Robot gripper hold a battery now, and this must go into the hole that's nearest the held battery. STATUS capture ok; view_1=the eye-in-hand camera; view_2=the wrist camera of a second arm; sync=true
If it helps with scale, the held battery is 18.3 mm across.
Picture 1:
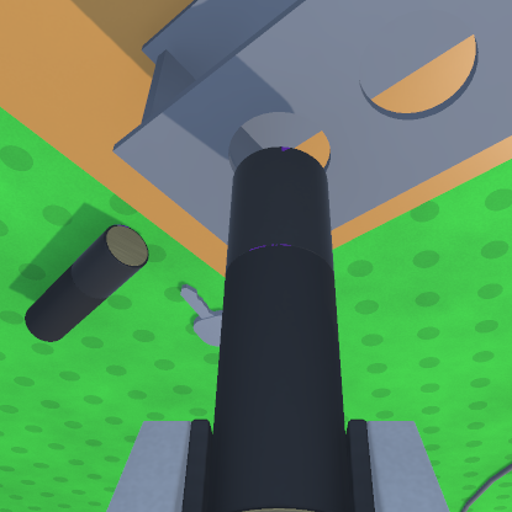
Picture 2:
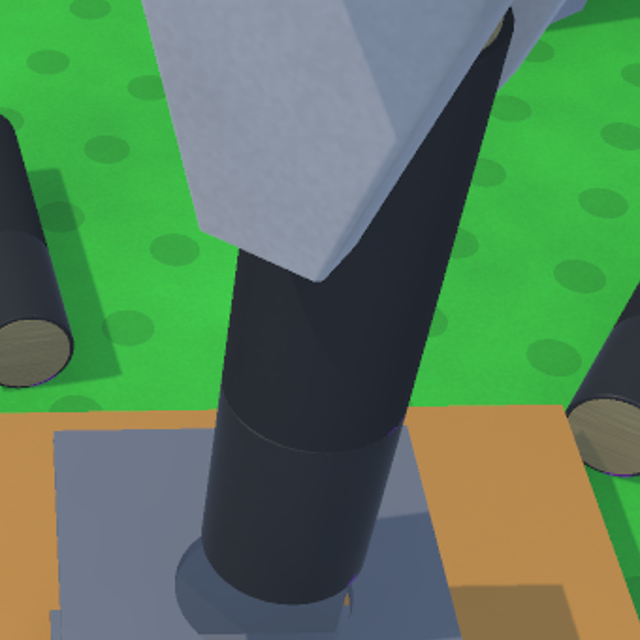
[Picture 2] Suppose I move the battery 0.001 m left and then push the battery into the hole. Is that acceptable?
Yes. It's already straight, so go ahead.
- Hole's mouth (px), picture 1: (279, 156)
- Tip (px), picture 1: (280, 184)
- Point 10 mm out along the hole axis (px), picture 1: (279, 189)
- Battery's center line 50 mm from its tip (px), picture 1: (279, 422)
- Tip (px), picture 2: (283, 541)
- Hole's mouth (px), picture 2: (263, 588)
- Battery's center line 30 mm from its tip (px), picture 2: (323, 343)
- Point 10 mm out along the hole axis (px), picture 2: (274, 535)
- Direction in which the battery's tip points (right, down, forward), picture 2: [0.01, 0.63, 0.77]
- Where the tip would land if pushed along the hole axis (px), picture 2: (271, 594)
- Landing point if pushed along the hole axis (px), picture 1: (280, 152)
